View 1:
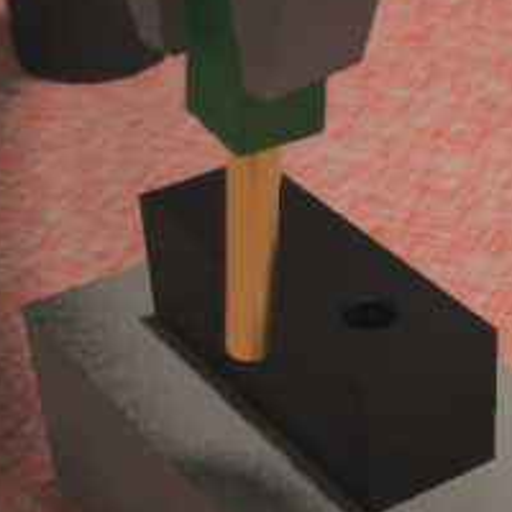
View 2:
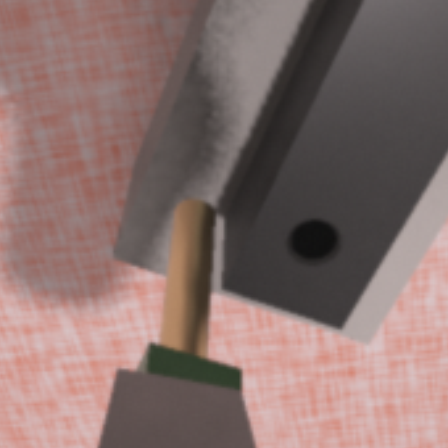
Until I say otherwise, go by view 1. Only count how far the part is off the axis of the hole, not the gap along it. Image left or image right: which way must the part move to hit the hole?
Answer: Image right
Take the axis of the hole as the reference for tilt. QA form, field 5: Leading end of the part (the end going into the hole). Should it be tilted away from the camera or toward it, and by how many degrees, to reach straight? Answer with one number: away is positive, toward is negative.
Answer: -4.8°
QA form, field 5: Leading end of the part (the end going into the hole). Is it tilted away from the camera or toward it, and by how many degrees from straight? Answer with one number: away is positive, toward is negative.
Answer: 4.8°
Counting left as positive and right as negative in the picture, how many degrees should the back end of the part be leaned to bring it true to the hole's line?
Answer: 5.4°
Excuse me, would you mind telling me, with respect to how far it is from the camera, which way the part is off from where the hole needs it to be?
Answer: Too near the camera
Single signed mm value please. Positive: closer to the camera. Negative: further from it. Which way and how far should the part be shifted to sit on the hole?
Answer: -12.3
